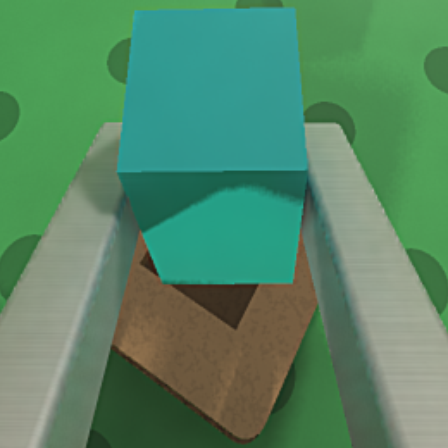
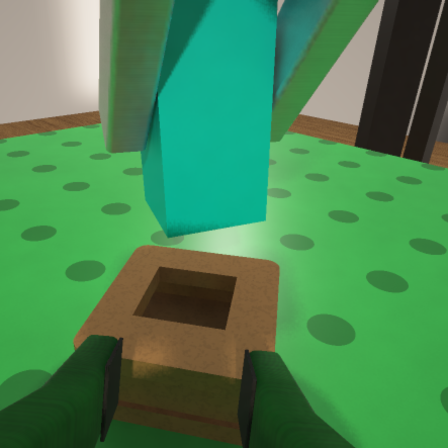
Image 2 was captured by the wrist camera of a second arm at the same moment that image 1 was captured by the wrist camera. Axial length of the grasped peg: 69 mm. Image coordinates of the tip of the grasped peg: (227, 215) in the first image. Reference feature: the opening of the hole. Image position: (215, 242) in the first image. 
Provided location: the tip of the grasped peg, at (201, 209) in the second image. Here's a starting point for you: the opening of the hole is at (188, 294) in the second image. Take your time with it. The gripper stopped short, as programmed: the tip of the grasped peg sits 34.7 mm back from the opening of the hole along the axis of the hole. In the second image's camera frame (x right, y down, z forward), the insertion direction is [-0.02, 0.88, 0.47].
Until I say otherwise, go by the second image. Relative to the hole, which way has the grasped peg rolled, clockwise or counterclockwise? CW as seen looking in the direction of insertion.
Counterclockwise
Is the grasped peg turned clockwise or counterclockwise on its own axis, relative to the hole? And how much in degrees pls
Counterclockwise, 30.4°
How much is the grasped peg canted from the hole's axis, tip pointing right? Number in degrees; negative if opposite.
3.0
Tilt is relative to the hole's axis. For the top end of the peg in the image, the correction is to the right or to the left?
right
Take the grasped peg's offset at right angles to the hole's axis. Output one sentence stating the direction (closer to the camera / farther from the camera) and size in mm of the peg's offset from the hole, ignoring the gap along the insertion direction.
The peg is 1.4 mm closer to the camera.
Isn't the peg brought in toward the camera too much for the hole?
Yes
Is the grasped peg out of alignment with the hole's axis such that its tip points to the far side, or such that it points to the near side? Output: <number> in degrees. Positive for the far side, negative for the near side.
-0.7
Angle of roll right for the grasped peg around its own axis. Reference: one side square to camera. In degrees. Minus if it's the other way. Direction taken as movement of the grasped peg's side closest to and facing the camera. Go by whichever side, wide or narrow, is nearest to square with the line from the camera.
18.3
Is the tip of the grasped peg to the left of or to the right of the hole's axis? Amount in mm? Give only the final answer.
Right, 3.7 mm
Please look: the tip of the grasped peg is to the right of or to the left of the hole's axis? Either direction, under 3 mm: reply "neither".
Right
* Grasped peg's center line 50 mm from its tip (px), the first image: (218, 129)
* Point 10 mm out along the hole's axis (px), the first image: (215, 232)
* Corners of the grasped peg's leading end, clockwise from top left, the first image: (170, 155), (285, 153), (292, 283), (162, 284)
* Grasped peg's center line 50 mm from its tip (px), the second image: (196, 35)
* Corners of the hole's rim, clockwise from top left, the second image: (159, 266), (237, 276), (225, 330), (132, 315)
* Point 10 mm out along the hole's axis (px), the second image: (189, 271)
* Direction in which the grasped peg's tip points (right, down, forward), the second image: [0.03, 0.89, 0.46]
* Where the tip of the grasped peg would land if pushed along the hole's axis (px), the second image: (198, 297)
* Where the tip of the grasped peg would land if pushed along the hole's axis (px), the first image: (226, 251)
